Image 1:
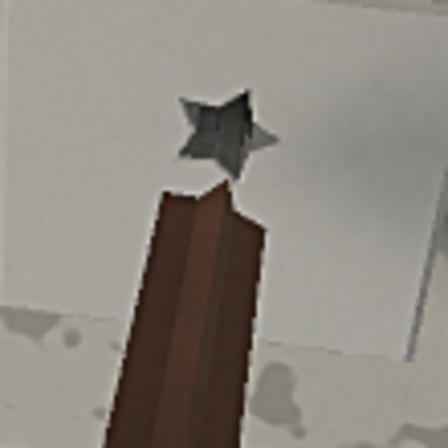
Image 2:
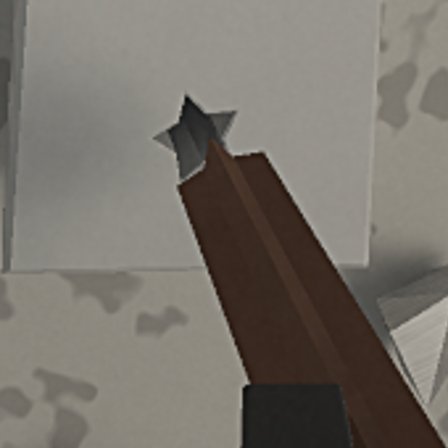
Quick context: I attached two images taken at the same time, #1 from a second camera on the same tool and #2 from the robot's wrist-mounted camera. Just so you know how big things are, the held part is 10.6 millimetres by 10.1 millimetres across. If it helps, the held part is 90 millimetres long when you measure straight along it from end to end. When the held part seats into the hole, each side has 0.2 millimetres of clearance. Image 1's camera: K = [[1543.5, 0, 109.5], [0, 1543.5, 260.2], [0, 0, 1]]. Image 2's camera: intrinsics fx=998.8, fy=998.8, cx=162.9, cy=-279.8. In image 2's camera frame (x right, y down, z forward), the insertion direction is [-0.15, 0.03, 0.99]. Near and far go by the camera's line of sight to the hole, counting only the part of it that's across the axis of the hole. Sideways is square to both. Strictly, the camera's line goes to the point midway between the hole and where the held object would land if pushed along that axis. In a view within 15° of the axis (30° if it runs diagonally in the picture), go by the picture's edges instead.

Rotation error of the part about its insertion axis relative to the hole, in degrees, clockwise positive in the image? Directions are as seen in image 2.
-3.5
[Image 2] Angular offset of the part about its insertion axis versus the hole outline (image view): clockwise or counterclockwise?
counterclockwise
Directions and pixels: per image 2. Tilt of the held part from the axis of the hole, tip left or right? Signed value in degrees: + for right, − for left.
0.0
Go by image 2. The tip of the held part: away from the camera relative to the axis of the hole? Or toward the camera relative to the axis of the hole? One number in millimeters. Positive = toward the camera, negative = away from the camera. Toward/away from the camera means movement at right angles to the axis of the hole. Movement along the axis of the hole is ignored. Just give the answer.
+0.8
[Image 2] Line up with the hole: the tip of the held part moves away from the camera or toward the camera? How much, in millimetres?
Away, 0.8 mm
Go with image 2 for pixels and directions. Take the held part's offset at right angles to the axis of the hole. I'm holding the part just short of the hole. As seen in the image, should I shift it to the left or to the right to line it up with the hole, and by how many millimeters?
To the left, 0.7 mm
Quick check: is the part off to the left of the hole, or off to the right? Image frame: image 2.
It's off to the right.
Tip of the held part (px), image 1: [208, 223]
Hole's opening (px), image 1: [225, 135]
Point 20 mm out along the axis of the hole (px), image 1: [207, 240]
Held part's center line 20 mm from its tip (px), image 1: [185, 348]
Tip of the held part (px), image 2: [224, 182]
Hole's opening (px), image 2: [197, 139]
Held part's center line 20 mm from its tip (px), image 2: [269, 275]
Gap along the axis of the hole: 15.5 mm
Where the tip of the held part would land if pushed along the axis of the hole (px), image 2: [199, 130]
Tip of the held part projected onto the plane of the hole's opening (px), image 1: [222, 144]
